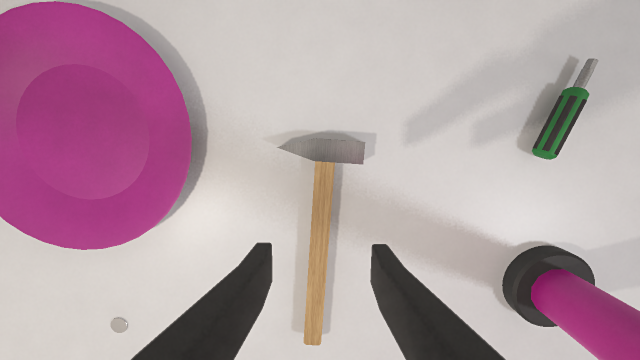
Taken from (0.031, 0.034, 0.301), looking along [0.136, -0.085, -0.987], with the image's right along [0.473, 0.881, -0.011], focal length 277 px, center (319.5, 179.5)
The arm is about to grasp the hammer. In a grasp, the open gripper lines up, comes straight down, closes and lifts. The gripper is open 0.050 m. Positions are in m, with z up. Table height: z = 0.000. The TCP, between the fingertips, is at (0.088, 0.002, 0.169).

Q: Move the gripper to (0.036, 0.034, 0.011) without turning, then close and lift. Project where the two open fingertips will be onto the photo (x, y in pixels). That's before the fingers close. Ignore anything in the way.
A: (301, 138) and (349, 138)

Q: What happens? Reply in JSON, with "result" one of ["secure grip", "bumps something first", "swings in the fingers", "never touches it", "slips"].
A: {"result": "bumps something first"}
